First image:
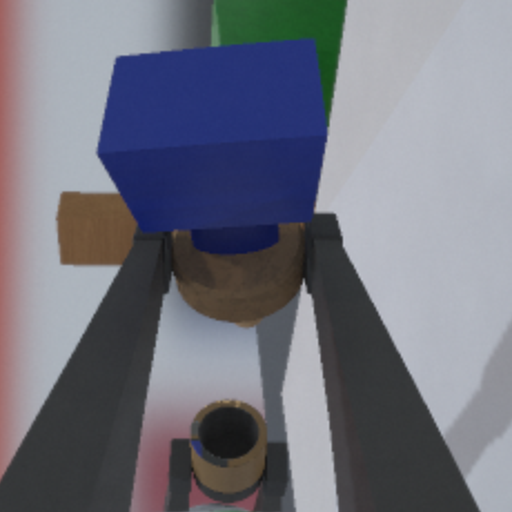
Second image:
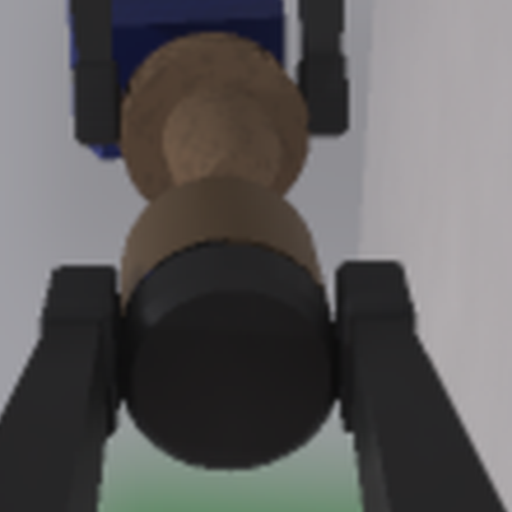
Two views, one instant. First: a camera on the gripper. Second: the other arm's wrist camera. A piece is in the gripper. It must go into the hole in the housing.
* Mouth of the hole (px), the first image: (228, 432)
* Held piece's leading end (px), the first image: (247, 315)
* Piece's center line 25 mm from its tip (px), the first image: (238, 257)
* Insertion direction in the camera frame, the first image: [0.04, 0.67, 0.74]
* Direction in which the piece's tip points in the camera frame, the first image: [0.14, 0.66, 0.74]
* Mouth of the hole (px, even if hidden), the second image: (219, 266)
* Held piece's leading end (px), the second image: (235, 178)
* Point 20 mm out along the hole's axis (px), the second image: (213, 211)
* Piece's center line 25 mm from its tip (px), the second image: (213, 131)
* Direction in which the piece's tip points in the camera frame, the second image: [0.13, 0.42, -0.90]
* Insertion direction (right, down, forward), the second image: [0.02, 0.42, -0.91]
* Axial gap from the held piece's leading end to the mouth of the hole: 55.2 mm
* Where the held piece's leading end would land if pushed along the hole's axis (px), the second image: (257, 320)
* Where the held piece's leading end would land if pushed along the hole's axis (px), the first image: (244, 411)
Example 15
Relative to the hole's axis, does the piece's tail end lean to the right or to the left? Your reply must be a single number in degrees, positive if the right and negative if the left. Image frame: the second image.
-6
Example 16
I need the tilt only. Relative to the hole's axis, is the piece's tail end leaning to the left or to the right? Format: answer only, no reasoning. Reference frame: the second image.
Left
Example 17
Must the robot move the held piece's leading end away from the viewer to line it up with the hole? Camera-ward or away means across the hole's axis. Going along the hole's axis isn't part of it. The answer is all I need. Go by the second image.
No
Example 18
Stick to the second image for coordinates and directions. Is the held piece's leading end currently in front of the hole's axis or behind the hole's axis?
Behind
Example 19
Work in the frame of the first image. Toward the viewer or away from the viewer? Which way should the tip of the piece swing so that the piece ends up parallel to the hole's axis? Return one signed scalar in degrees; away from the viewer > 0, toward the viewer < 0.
0
